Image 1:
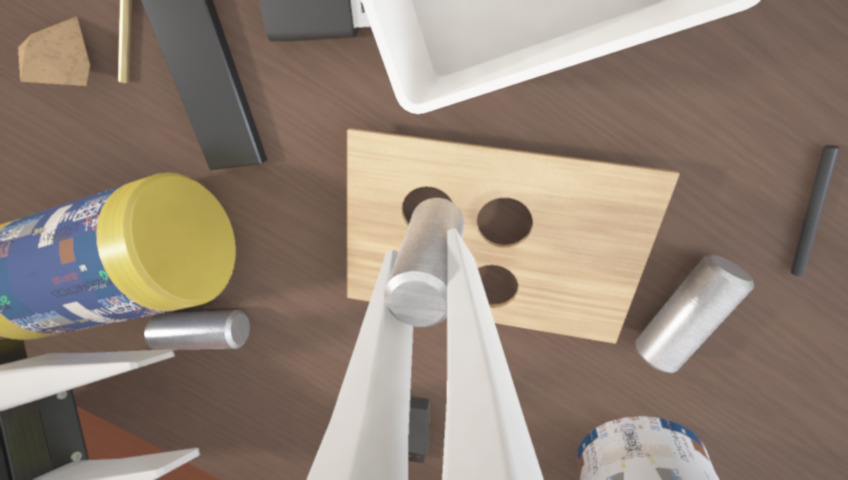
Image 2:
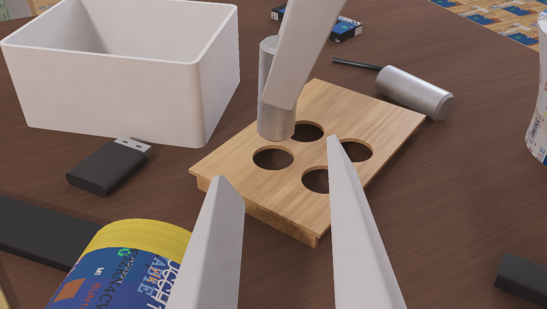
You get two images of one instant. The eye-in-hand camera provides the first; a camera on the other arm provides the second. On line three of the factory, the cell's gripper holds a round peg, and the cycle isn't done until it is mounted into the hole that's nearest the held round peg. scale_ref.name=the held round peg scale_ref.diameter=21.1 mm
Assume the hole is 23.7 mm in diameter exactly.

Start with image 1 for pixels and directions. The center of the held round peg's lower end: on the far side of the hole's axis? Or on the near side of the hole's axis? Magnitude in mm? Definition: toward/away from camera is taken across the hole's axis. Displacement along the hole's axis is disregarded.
Near side, 4.2 mm
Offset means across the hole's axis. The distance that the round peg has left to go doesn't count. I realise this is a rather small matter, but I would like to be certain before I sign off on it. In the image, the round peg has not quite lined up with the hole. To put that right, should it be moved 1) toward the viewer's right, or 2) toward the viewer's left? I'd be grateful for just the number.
2
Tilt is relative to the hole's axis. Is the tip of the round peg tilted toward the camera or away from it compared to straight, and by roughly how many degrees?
Toward the camera, 2°
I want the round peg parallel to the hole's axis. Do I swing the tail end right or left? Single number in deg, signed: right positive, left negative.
-2
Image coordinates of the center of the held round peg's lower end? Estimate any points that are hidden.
[438, 219]
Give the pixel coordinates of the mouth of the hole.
[428, 211]
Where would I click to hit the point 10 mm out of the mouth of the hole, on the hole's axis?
[424, 221]
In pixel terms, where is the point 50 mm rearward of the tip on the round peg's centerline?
[419, 294]
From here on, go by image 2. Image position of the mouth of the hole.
[273, 157]
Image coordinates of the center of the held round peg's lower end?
[275, 133]
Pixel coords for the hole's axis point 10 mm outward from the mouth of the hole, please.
[273, 142]
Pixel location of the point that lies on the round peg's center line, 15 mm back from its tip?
[276, 110]
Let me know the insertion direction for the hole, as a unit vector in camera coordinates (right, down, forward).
[-0.01, 0.80, 0.60]
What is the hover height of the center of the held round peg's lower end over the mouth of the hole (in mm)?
12.1 mm
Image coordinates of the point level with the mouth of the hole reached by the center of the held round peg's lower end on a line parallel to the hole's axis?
[275, 150]
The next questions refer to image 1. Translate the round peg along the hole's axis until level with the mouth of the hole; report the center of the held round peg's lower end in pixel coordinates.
[442, 207]
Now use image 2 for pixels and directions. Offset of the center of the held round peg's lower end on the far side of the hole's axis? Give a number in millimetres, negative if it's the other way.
6.6
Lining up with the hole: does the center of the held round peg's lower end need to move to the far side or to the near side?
Near side
